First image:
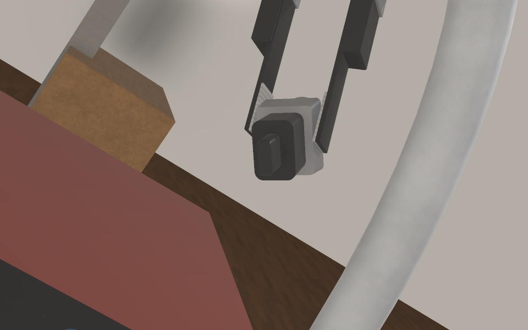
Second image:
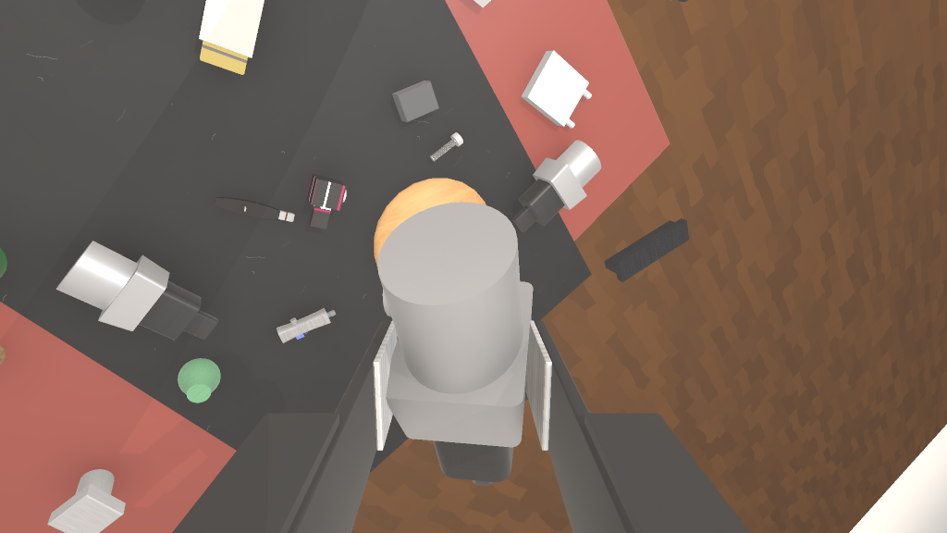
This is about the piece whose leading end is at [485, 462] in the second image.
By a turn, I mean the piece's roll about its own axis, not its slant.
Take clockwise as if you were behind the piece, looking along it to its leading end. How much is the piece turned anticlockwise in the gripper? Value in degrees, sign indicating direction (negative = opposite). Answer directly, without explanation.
-9
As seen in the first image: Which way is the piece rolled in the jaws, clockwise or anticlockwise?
Anticlockwise
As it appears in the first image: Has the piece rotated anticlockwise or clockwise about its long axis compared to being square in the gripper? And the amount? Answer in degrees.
9° anticlockwise
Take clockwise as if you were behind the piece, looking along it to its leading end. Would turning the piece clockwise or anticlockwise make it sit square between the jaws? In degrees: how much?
9° anticlockwise
